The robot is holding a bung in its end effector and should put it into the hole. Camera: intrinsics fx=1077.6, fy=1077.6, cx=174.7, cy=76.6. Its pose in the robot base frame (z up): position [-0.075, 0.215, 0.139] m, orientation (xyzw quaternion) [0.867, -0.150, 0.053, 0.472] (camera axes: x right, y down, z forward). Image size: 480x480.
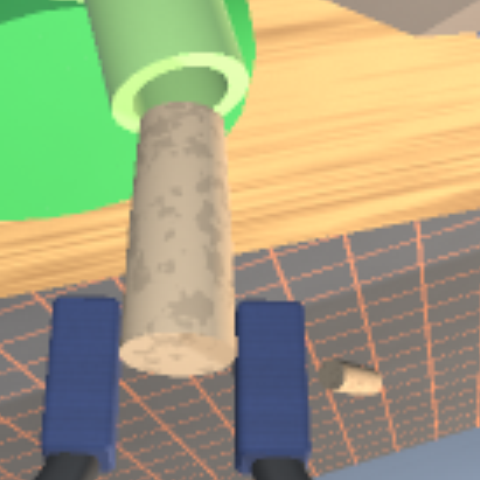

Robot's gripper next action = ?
Swing the bung's rear end 14 deg to the right and 3 deg away from the viewer, pivoting on its tip. Shift the bung 0.0009 m to the right and 0.0022 m toward the viewer. Then slide it straight in.

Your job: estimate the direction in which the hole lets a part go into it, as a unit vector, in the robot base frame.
[0.00, 0.00, -1.00]

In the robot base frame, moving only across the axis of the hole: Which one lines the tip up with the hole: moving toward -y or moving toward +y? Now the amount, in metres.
+y, 0.0022 m

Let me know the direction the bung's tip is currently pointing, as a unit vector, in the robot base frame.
[0.24, -0.07, -0.97]

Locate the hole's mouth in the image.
(180, 95)

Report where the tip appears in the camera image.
(182, 125)

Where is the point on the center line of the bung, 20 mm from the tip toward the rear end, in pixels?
(179, 265)

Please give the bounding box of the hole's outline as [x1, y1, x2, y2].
[132, 66, 228, 123]

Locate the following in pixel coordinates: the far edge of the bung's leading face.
(188, 147)

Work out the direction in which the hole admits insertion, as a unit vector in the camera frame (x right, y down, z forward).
[-0.23, -0.80, 0.55]

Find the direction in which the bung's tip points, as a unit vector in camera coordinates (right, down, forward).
[0.02, -0.81, 0.58]

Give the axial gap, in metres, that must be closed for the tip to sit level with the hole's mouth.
0.0030 m

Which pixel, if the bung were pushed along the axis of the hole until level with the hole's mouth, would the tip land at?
(176, 106)

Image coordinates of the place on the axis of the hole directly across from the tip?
(186, 114)
